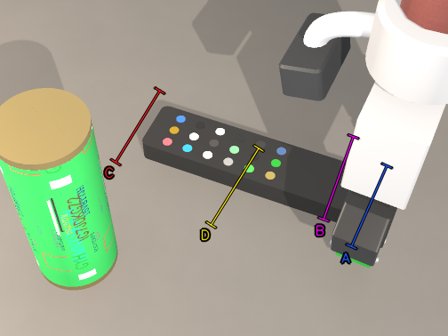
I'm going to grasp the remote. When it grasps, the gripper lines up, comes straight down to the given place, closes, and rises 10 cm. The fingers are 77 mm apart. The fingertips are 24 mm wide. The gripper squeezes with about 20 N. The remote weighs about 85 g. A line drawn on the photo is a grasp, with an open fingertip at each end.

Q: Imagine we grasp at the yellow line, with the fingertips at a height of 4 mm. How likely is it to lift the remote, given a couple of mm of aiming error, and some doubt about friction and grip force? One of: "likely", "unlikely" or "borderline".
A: unlikely
